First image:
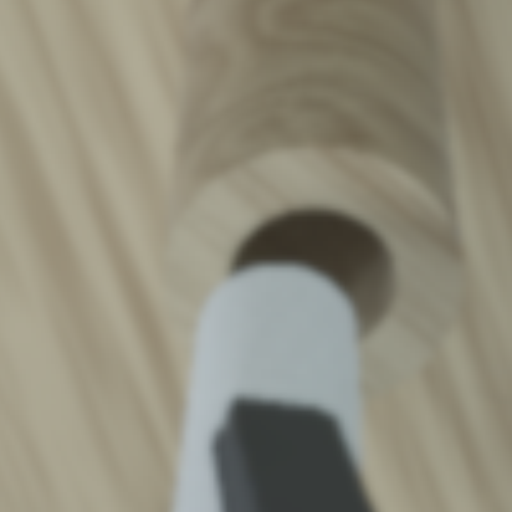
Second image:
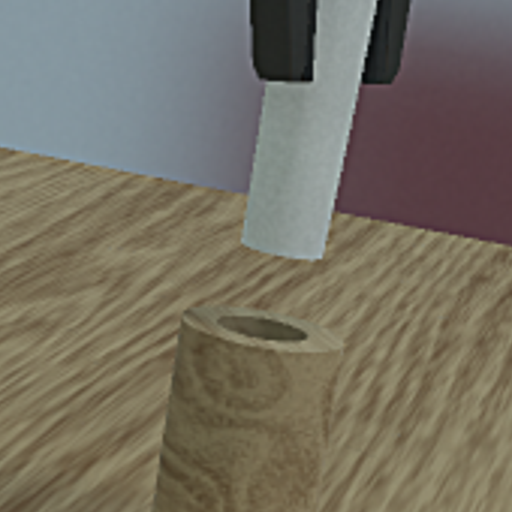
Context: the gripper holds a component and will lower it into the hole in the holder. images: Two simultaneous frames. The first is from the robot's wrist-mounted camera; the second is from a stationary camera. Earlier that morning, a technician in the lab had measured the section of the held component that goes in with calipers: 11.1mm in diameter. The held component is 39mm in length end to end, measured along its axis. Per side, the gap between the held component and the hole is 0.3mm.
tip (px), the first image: (276, 333)
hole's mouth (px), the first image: (312, 282)
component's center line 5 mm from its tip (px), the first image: (275, 374)
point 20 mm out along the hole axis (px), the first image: (312, 434)
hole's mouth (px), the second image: (262, 328)
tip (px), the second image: (281, 249)
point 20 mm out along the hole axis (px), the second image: (285, 180)
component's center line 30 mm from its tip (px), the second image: (324, 21)
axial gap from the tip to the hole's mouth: 12 mm
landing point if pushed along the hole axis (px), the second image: (268, 335)
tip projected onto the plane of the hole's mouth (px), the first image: (278, 249)

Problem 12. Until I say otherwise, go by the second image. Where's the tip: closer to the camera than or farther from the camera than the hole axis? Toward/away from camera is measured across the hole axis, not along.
closer

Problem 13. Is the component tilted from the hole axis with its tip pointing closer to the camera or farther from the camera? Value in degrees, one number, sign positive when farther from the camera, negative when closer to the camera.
-1.5

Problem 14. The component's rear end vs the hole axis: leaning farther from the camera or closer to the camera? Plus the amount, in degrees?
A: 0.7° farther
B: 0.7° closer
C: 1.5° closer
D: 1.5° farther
D

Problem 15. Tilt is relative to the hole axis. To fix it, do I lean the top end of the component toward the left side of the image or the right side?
Left side

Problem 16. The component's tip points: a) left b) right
a

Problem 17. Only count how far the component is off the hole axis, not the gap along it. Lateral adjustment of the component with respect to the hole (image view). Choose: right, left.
Left

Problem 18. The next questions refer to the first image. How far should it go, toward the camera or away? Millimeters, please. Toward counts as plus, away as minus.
-3 mm

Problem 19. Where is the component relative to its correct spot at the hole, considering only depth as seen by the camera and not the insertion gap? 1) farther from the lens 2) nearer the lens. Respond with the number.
2
